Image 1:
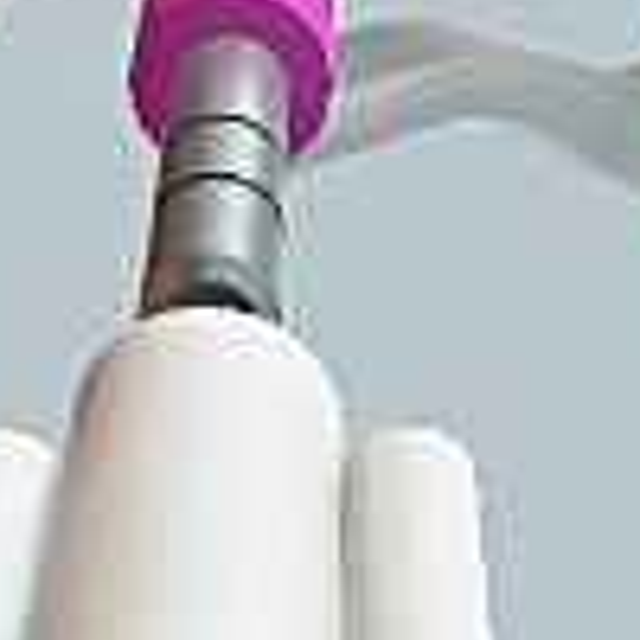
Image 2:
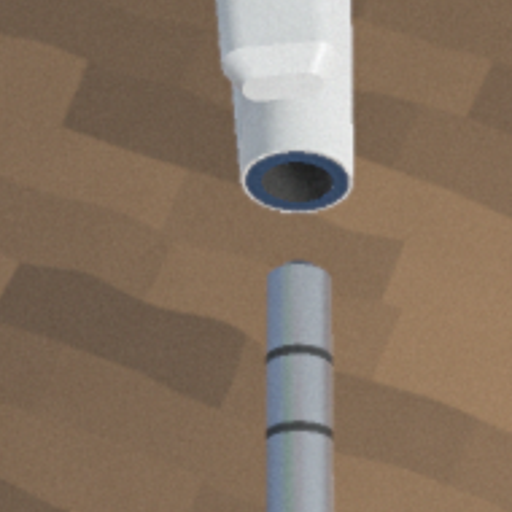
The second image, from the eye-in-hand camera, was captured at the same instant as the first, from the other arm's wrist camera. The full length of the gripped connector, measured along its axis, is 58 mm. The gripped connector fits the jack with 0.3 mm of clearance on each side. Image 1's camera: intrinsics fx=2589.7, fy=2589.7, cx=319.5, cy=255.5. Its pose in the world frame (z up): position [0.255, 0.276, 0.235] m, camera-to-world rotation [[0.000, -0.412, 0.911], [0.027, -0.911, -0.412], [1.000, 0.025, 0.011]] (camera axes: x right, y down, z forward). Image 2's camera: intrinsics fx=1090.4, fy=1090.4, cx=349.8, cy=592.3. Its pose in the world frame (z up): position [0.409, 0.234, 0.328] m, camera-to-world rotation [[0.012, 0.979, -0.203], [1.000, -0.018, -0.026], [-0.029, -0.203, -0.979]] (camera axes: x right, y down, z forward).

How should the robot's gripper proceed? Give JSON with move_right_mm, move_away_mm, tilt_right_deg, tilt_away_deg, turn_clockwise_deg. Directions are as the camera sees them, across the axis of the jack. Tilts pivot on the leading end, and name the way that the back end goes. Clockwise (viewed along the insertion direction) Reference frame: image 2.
{"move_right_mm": -0.1, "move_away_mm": -0.3, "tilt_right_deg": 0, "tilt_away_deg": 0, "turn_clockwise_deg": 0}
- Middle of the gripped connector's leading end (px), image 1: (208, 326)
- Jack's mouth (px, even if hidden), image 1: (206, 430)
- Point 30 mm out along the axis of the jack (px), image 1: (229, 152)
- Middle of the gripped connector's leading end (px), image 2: (298, 271)
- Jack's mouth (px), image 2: (297, 182)
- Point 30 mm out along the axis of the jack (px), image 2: (298, 473)
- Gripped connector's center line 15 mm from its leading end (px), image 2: (299, 417)
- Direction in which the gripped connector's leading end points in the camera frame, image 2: [-0.01, -0.98, 0.20]
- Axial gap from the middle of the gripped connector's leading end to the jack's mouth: 9 mm
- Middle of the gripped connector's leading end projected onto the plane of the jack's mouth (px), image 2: (298, 184)
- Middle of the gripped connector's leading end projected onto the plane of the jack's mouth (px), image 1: (199, 428)
